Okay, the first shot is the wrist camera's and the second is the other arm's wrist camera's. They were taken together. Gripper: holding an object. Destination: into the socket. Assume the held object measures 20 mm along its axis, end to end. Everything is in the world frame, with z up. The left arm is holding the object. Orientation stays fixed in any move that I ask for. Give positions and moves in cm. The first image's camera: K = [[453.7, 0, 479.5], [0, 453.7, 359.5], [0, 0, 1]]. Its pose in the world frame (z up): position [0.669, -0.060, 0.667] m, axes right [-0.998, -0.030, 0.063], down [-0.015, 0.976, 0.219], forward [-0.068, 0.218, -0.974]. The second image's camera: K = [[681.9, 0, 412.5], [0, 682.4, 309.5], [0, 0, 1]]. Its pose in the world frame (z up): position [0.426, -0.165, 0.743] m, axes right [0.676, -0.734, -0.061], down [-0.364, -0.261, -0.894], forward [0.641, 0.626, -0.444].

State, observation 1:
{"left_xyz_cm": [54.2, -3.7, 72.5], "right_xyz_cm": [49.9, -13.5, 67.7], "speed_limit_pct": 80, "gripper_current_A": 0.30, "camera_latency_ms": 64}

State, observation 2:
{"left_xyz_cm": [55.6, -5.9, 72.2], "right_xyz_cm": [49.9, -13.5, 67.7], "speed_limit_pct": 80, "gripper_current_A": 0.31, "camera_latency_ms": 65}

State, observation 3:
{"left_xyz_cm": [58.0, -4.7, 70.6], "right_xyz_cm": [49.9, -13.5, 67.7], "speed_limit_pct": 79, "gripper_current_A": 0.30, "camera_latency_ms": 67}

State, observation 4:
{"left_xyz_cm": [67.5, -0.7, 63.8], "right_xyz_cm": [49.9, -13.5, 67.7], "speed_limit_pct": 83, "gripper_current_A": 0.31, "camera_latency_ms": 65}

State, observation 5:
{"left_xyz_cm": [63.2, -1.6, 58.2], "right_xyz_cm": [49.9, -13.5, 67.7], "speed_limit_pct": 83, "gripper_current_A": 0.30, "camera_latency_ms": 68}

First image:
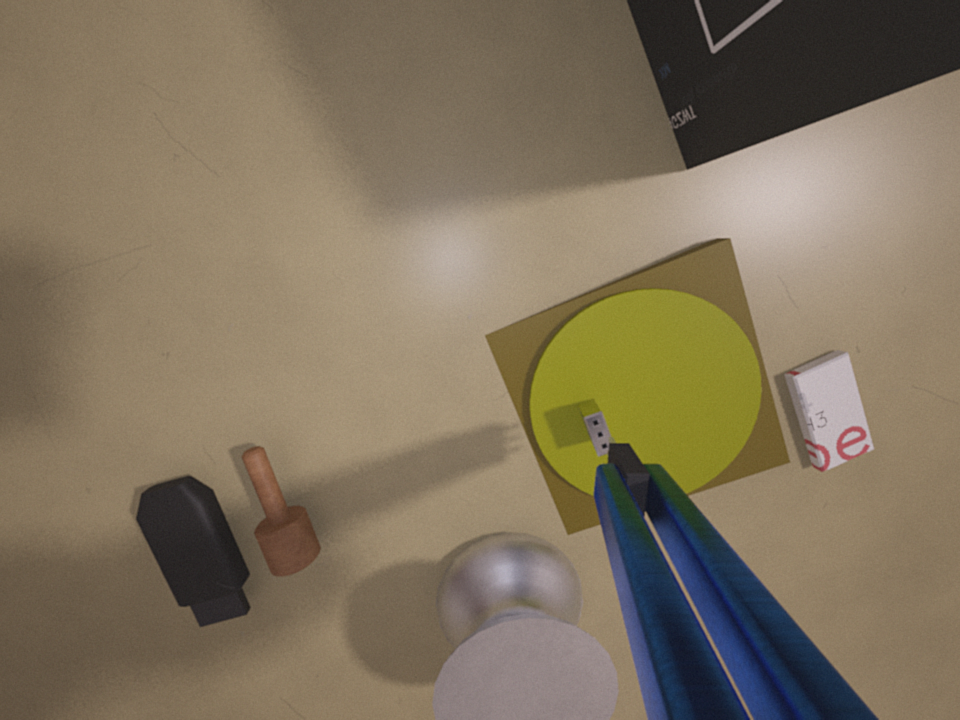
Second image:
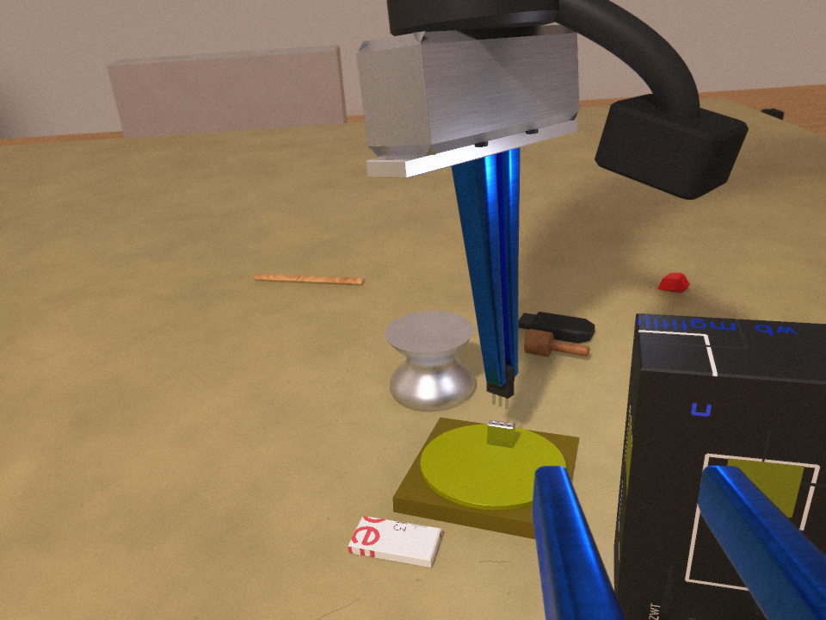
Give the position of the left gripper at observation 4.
[67.5, -0.7, 63.8]
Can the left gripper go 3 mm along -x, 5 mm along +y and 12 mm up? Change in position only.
[-0.3, 0.5, 1.2]
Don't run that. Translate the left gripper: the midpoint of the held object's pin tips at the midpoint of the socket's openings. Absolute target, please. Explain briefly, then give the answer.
Now at [63.2, -1.6, 58.2]
Move by [-0.1, -0.1, -0.9]
x: 63.2 - 0.1 = 63.1
y: -1.6 - 0.1 = -1.7
z: 58.2 - 0.9 = 57.3
Answer: [63.1, -1.7, 57.3]
